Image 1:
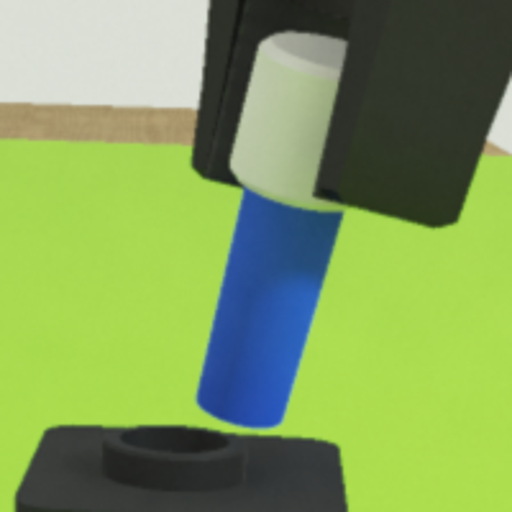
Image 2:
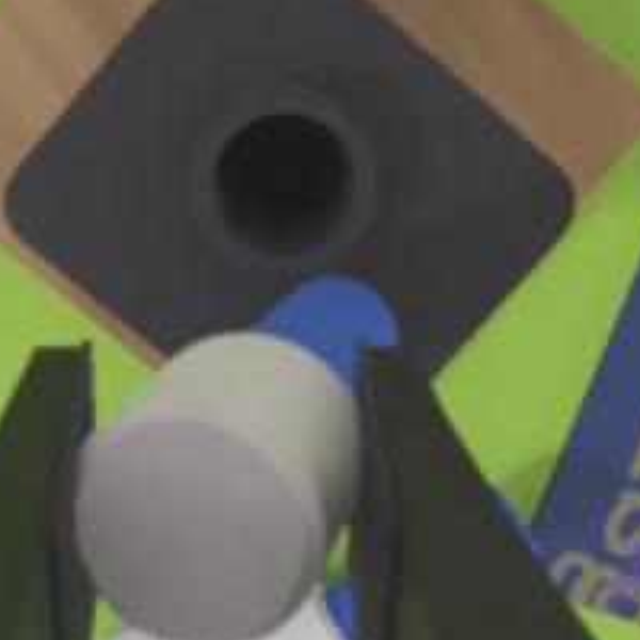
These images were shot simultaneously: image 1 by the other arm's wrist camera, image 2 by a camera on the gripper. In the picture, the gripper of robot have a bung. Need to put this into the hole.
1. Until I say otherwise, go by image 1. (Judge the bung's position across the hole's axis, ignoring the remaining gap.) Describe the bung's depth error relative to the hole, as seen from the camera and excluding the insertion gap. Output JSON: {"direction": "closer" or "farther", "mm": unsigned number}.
{"direction": "farther", "mm": 11.1}

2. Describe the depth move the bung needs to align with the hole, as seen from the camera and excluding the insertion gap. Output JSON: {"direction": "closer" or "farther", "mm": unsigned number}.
{"direction": "closer", "mm": 11.1}

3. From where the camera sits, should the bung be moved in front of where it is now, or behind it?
in front

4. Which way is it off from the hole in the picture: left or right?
Right

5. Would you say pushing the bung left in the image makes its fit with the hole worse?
No

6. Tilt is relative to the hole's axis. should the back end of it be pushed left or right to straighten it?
left

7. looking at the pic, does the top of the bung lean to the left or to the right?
right

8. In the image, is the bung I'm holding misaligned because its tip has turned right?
No

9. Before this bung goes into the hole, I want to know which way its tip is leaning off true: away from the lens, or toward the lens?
Away from the lens

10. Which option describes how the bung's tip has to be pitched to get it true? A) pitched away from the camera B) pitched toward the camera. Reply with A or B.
B

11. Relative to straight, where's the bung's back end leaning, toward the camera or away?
It's leaning toward the camera.
